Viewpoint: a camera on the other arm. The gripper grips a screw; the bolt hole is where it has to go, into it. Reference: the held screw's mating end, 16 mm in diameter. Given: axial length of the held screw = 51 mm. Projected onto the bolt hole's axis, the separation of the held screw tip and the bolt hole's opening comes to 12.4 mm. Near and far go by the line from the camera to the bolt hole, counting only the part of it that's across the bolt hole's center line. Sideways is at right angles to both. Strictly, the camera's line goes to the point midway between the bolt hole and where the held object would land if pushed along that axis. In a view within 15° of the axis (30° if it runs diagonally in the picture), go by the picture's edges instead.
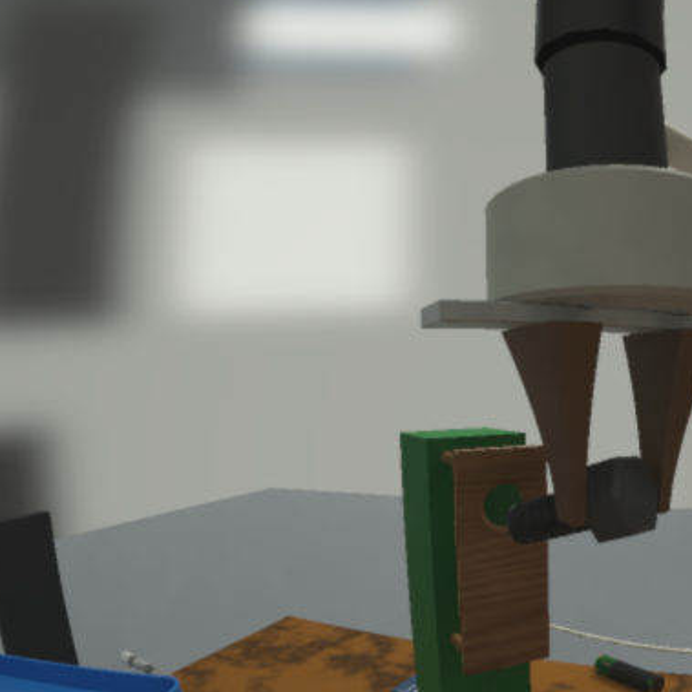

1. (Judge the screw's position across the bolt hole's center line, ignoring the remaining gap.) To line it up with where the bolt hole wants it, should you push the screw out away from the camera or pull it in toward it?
Pull in
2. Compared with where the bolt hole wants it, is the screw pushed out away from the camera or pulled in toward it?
Pushed out
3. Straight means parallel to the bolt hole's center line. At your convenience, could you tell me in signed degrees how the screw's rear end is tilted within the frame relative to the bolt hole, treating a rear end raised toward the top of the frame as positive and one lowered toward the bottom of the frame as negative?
+28°
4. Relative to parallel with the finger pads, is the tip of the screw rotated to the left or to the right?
Left
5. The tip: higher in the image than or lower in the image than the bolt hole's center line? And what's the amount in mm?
4.3 mm lower
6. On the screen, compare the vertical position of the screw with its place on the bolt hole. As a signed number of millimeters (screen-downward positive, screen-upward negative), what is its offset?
+4.3 mm
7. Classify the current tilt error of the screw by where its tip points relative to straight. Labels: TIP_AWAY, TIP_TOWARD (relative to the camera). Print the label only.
TIP_TOWARD
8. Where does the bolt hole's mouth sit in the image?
(505, 505)
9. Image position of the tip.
(520, 524)
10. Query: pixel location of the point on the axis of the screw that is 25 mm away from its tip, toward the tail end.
(574, 510)
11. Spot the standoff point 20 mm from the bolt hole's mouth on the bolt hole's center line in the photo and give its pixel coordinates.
(527, 514)
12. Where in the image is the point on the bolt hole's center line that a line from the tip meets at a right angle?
(518, 511)
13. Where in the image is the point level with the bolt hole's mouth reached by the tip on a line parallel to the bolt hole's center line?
(506, 518)
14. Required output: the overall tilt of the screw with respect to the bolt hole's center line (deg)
32
